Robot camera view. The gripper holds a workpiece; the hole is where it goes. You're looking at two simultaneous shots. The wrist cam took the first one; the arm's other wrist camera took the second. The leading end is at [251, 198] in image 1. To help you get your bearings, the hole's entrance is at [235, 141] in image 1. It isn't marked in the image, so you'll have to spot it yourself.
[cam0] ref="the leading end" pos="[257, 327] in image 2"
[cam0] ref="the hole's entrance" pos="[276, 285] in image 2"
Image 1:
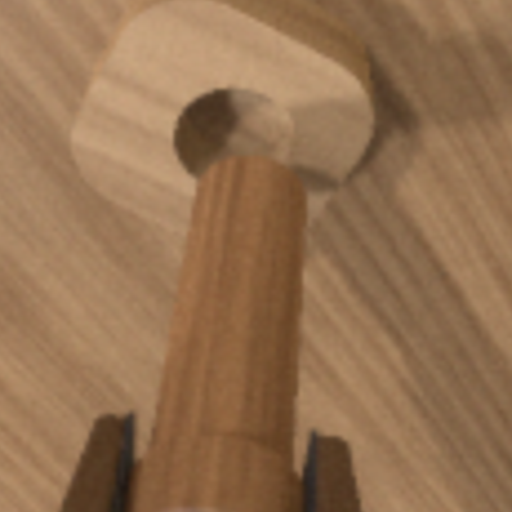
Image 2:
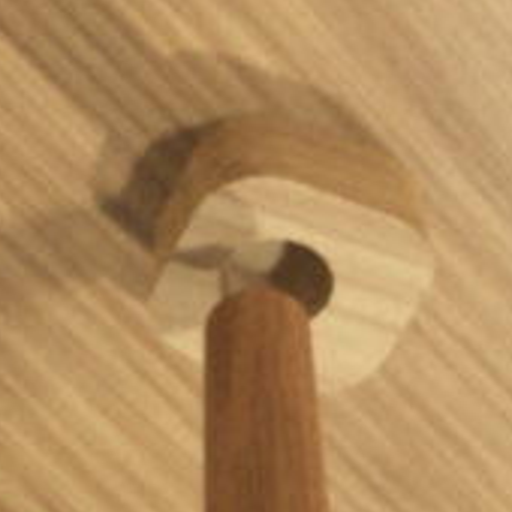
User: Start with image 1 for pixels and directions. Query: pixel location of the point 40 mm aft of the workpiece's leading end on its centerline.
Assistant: [218, 477]
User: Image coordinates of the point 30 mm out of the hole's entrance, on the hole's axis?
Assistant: [215, 304]
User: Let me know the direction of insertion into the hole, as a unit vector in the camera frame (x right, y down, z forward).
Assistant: [0.04, -0.69, 0.72]
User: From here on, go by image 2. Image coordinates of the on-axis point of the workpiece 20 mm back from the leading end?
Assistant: [263, 463]
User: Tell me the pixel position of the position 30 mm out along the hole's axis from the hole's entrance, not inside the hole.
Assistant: [285, 490]
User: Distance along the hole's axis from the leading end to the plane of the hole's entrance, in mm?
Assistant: 8.9 mm
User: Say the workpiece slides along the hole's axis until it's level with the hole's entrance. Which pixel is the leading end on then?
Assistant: [255, 274]
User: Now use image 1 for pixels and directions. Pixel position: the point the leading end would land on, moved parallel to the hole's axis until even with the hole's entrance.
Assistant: [255, 156]
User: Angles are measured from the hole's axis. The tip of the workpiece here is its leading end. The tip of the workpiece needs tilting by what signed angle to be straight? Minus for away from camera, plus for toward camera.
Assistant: -2.1°
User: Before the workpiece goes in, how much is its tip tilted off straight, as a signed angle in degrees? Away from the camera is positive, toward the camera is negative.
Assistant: -2.1°
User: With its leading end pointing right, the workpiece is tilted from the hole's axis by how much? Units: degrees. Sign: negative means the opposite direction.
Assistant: 0.8
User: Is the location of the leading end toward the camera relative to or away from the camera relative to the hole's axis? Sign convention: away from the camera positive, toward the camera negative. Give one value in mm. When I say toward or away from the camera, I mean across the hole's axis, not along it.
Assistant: 1.8
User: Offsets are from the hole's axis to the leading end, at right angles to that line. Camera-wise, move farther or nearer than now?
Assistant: Nearer
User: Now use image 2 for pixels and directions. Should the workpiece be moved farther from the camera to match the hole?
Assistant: Yes
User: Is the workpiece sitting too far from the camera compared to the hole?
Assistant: No
